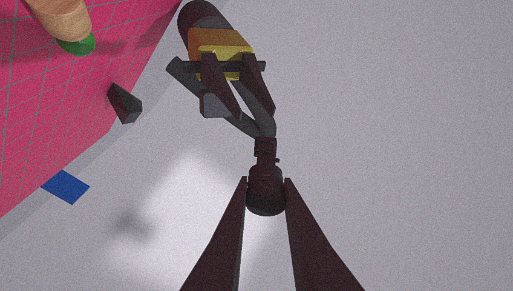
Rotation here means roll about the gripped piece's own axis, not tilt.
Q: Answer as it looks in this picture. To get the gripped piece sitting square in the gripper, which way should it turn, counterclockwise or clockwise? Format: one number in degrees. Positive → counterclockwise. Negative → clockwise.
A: 1

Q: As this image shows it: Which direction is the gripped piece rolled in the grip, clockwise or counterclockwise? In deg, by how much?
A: 1° clockwise
